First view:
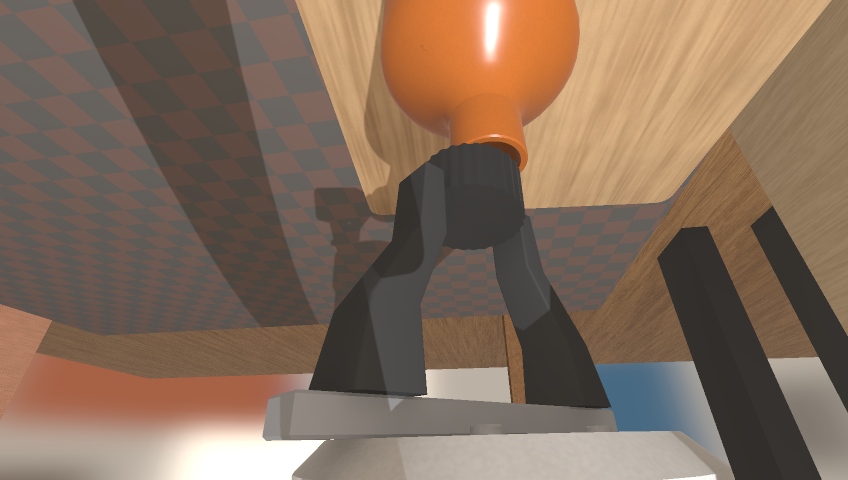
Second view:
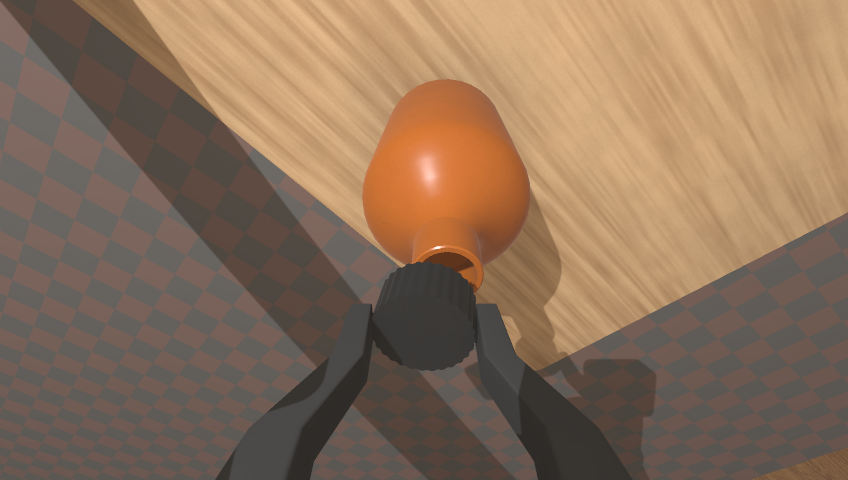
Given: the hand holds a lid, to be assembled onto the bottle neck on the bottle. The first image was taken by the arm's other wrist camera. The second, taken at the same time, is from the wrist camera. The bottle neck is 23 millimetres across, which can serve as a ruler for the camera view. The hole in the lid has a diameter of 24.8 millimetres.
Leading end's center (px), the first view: (469, 181)
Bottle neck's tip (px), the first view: (488, 164)
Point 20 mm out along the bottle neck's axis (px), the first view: (495, 220)
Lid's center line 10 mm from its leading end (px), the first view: (469, 208)
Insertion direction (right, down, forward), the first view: [0.00, -0.86, 0.50]
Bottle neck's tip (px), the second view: (447, 276)
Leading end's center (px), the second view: (428, 300)
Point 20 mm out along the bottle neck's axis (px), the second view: (447, 323)
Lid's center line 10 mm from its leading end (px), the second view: (423, 324)
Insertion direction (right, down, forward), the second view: [0.04, -0.54, 0.84]
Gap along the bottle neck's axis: 7.6 mm
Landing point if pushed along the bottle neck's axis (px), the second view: (428, 284)
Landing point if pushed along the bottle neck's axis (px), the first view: (467, 161)

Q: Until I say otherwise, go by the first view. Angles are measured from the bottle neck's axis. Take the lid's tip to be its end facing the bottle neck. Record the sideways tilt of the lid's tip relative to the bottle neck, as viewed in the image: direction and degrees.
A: Right, 2°

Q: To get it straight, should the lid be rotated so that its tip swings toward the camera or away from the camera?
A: Toward the camera

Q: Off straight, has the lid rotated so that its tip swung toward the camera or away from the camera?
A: Away from the camera

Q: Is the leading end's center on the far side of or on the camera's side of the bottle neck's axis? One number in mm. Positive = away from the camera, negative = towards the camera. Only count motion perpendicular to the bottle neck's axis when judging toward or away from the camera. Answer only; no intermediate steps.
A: -2.3

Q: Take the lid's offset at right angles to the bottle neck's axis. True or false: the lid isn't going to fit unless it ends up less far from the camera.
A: False
